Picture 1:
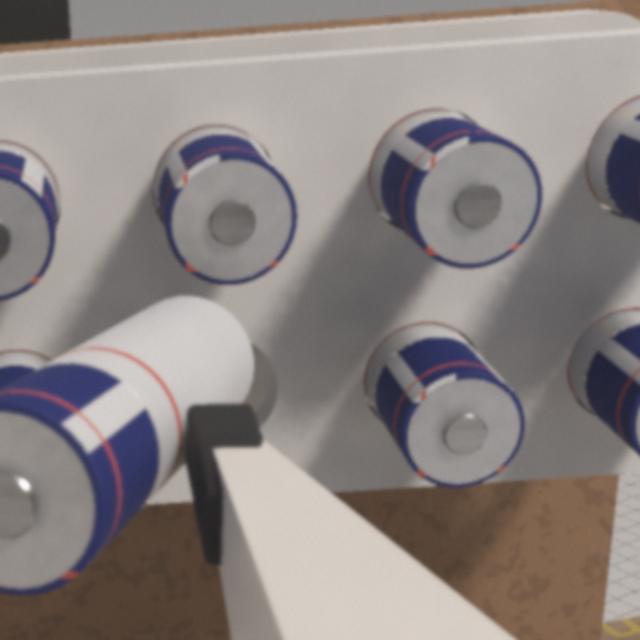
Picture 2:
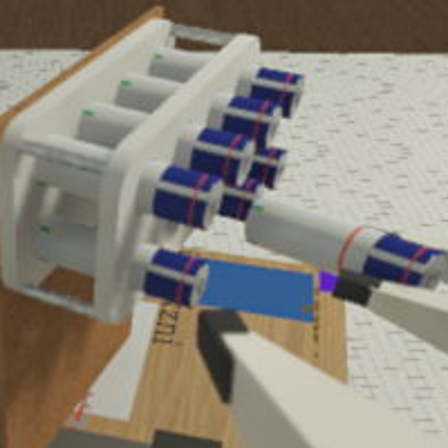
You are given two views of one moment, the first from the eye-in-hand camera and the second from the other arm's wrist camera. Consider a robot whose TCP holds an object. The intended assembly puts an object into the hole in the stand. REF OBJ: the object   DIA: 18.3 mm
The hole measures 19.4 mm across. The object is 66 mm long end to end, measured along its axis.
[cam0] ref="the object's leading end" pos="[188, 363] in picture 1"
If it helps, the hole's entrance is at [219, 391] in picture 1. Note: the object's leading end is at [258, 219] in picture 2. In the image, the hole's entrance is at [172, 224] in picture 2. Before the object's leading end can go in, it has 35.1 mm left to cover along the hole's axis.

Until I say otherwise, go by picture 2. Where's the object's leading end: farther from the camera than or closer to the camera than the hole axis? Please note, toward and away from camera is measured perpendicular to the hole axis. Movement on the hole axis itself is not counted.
Closer
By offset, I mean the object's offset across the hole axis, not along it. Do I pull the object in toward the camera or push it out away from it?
Push it out away from the camera, 15.3 mm.
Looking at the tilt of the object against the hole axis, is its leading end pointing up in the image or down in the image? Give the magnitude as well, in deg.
3° up
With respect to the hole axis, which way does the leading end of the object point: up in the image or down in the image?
Up
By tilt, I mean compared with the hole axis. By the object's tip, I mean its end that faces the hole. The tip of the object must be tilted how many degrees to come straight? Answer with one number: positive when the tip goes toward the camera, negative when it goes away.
+20°
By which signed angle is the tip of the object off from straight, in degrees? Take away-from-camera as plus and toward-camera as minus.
+20°
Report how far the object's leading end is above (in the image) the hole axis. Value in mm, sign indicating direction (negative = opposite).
10.5
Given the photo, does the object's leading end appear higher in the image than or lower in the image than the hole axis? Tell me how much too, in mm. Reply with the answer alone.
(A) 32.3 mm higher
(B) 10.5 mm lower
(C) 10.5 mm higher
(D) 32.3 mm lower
C
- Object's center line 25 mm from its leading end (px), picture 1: [135, 403]
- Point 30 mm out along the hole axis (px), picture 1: [240, 460]
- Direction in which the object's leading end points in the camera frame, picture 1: [0.33, -0.28, 0.90]
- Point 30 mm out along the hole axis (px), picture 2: [243, 245]
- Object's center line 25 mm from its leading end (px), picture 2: [318, 240]
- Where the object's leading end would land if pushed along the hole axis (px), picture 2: [170, 195]
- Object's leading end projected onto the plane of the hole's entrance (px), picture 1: [170, 295]
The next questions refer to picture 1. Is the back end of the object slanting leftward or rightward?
It slants leftward.
